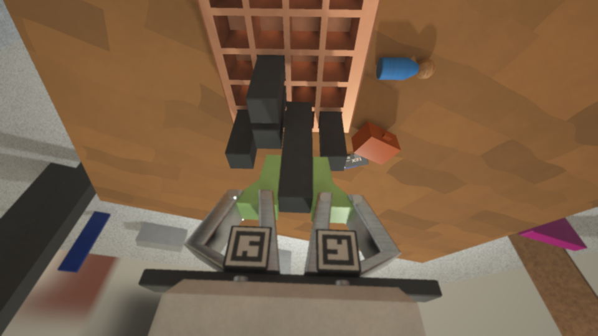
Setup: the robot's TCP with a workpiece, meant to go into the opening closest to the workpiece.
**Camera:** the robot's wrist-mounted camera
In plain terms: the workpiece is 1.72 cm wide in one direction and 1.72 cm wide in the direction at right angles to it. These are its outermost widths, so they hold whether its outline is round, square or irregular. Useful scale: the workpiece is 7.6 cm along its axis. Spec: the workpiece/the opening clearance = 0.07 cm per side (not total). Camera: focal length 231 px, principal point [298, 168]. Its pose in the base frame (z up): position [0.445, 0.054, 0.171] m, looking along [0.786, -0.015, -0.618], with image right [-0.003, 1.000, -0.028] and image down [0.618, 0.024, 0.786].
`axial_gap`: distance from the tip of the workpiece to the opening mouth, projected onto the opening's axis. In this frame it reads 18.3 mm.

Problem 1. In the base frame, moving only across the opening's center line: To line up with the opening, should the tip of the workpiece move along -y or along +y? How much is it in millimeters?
+y, 2.9 mm
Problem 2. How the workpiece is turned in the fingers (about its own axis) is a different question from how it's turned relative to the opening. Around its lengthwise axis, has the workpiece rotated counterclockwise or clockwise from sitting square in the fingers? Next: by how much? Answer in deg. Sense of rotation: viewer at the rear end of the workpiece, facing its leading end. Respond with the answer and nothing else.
0.0 degrees
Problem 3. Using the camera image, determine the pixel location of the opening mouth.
[303, 96]
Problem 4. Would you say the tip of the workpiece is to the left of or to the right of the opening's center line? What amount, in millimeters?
Left, 3.0 mm
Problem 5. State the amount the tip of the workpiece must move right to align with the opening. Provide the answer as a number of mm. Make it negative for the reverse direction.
3.0
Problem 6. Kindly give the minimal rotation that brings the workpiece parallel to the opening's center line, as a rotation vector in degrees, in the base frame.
[0, 0, 0]
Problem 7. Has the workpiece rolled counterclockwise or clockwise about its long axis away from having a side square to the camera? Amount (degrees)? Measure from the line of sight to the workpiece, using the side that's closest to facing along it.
0.0 degrees
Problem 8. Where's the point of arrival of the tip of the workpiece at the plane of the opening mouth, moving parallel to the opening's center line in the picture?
[299, 96]
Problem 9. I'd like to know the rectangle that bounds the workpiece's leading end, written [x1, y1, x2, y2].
[287, 101, 311, 120]
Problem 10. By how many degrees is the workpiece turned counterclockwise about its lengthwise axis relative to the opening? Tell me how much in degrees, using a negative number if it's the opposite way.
-1.8
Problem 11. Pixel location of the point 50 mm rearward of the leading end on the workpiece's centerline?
[296, 166]
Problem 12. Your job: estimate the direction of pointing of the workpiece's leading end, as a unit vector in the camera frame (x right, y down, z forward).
[0.03, -0.79, 0.62]
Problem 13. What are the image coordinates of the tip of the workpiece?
[299, 111]
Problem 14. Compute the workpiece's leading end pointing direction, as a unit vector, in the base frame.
[0.00, 0.00, -1.00]
